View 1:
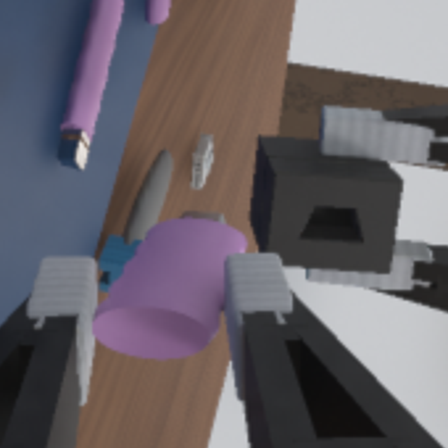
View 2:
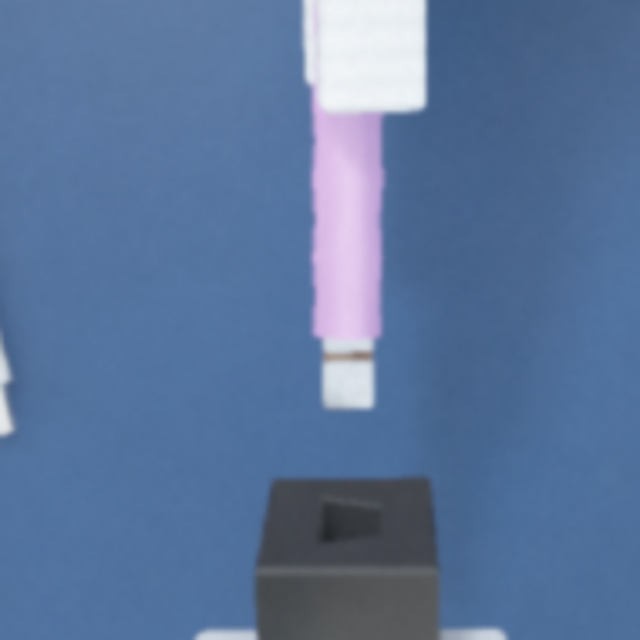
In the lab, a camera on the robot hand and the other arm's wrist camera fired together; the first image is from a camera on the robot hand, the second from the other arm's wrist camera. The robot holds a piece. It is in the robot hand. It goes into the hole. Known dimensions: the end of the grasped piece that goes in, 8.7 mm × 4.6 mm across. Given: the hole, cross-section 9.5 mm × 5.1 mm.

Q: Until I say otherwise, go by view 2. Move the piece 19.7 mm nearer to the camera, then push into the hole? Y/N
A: No. Swing the piece's back end 11° nearer to the camera, pivoting on its tip. Roll it 4° clockwise, as seen from its back end. Then make that move, and push it straight in.
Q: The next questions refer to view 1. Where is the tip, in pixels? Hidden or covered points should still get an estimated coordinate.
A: (203, 226)
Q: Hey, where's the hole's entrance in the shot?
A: (333, 224)
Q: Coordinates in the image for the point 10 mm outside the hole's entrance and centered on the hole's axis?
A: (345, 247)
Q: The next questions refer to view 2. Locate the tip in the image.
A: (347, 403)
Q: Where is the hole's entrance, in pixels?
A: (349, 519)
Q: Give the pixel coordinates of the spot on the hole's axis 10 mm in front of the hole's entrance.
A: (347, 410)
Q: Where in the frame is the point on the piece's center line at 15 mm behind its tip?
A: (347, 249)
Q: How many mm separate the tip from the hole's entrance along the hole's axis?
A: 3.7 mm
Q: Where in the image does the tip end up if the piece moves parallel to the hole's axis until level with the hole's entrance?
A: (347, 438)
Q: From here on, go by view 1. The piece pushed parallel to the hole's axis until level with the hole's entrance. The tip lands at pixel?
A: (201, 218)
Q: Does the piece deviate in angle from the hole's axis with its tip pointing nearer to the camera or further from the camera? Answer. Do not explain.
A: further
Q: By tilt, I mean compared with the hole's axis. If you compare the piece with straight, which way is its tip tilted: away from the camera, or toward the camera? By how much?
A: Away from the camera, 5 degrees
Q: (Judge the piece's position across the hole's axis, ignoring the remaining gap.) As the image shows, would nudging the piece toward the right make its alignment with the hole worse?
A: No
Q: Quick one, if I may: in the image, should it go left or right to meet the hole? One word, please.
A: right
